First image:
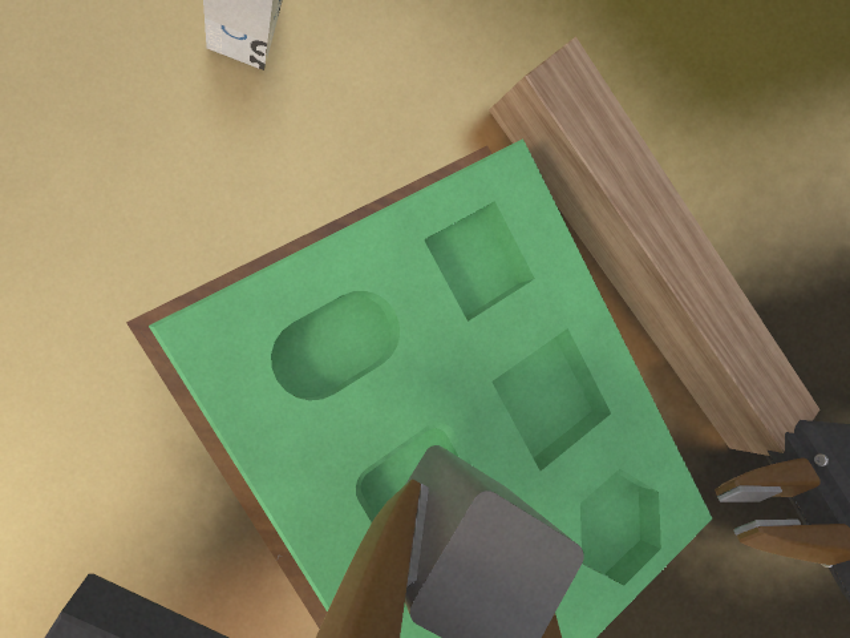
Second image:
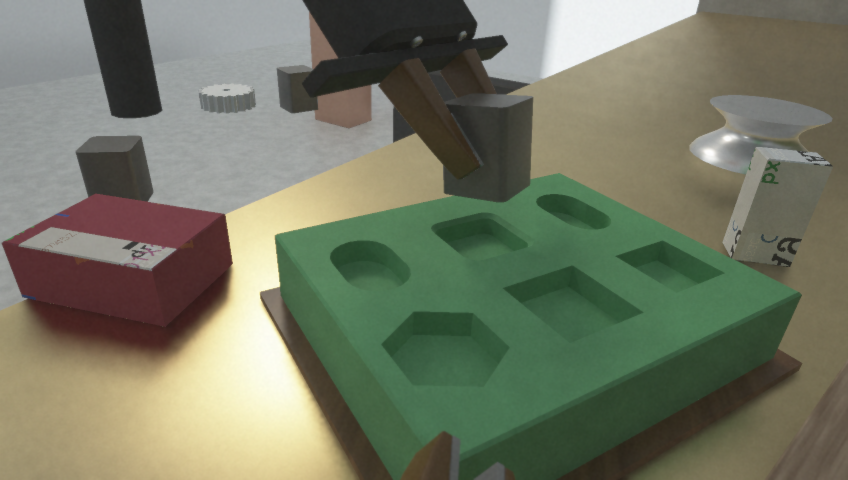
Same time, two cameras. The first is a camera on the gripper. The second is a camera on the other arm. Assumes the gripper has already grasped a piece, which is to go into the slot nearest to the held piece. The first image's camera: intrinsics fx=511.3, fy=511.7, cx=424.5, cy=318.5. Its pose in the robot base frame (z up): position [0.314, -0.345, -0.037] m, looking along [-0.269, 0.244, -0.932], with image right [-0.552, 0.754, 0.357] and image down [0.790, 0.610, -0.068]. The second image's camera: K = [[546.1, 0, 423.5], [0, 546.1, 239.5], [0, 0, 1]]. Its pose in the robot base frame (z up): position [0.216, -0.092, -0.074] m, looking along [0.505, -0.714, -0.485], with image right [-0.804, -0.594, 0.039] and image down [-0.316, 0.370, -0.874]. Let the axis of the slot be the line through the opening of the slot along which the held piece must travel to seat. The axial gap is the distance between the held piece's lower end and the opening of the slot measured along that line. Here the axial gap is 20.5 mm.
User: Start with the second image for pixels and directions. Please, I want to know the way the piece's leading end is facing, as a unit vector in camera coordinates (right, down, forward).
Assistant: [0.04, 0.92, 0.39]
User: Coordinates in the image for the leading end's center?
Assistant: (487,188)
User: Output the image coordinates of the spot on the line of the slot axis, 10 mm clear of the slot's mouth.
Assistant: (483,213)
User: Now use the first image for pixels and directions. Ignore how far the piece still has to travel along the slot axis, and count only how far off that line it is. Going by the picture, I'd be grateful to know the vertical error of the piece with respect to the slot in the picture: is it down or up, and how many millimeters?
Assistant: Up, 0.7 mm
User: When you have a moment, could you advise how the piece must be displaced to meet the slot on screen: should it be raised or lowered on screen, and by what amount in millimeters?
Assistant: Lowered, 0.7 mm
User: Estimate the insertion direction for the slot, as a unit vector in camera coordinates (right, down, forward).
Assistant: [-0.36, 0.07, 0.93]
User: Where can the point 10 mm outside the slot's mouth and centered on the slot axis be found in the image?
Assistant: (438,504)
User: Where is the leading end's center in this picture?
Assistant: (446,513)
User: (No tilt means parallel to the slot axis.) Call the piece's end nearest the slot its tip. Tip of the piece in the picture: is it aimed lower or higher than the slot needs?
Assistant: higher
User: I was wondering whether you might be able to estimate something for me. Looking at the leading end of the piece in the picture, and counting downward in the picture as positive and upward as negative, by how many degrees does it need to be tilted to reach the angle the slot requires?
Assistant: +5°
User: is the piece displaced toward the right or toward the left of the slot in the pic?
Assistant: toward the left
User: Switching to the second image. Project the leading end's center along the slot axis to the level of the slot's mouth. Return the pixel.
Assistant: (482,232)
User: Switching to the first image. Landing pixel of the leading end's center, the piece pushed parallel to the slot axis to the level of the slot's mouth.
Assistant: (419,494)
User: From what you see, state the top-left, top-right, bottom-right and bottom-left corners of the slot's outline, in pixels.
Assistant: (356,483), (442,423), (488,506), (408,571)
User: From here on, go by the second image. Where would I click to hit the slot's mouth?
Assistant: (481,234)
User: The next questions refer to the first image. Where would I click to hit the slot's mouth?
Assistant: (425,495)
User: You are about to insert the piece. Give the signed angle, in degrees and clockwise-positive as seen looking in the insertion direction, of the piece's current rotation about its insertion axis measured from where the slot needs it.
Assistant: -27°
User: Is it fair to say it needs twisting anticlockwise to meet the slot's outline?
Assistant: No
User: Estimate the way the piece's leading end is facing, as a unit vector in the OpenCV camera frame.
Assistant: [-0.26, -0.01, 0.97]
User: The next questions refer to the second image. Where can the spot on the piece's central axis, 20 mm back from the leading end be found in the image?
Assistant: (487,140)
